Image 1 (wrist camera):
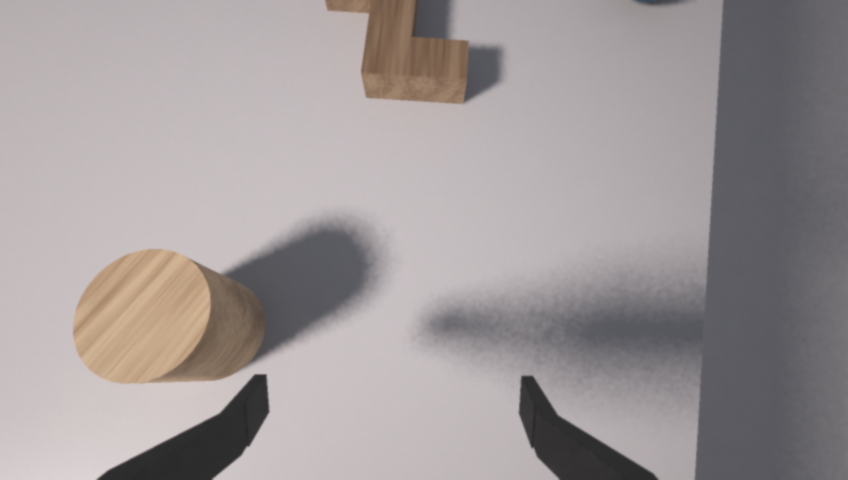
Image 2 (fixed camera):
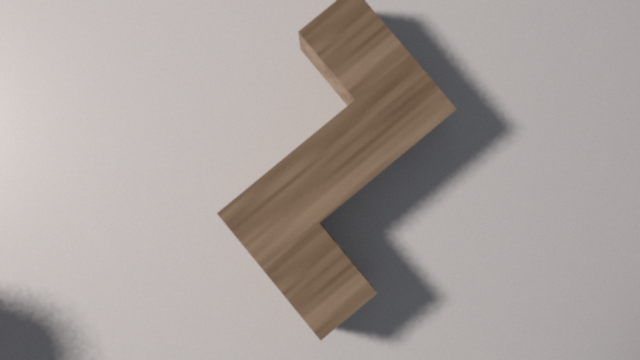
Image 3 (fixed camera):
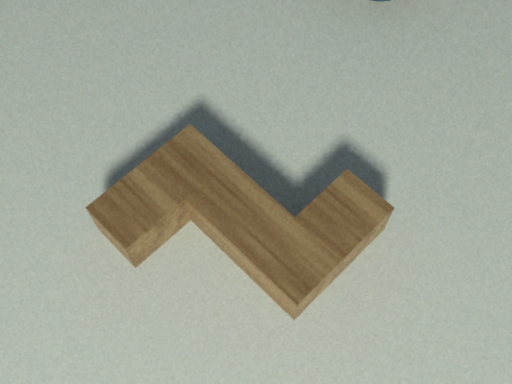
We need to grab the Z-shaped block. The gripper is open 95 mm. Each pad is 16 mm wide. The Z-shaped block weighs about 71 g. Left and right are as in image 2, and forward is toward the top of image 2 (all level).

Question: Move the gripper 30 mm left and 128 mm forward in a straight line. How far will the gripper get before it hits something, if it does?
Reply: About 33 mm
